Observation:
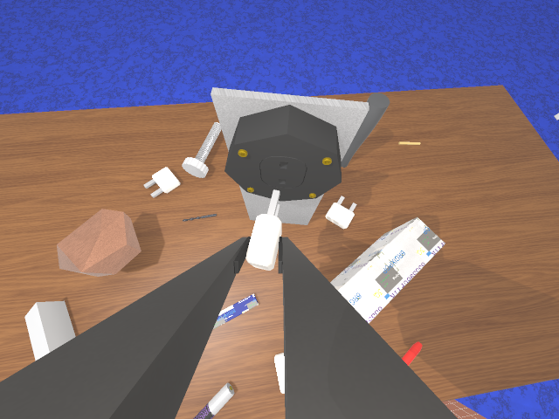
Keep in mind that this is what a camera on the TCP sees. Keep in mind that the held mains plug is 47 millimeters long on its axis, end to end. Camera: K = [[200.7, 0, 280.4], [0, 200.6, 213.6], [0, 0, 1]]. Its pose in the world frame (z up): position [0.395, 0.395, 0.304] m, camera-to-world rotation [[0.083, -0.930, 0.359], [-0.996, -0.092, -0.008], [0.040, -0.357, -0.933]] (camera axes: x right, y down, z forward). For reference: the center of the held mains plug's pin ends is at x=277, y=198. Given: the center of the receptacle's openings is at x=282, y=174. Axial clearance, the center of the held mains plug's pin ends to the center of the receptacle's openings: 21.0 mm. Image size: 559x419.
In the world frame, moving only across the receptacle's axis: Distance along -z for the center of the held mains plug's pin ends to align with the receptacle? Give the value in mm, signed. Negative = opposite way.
1
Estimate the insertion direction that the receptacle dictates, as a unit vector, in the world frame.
[1.00, 0.00, 0.00]
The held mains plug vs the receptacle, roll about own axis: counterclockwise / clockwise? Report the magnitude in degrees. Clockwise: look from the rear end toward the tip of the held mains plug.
counterclockwise, 2 deg
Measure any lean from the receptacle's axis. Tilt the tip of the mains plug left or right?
Left
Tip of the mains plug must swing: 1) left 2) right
1
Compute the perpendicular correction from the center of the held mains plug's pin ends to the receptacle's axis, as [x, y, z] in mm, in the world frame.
[0.0, -2.2, -1.2]
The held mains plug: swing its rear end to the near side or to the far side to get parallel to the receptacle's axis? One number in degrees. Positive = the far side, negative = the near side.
-2
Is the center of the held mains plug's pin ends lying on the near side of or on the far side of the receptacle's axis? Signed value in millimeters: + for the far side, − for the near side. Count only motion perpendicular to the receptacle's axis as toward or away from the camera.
-1
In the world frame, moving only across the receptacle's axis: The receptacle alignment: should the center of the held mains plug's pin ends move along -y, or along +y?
-y
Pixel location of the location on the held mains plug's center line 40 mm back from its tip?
x=262, y=256
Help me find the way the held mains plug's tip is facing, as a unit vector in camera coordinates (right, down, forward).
[0.22, -0.92, 0.33]
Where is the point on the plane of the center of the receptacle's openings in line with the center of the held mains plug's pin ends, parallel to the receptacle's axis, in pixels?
x=279, y=172
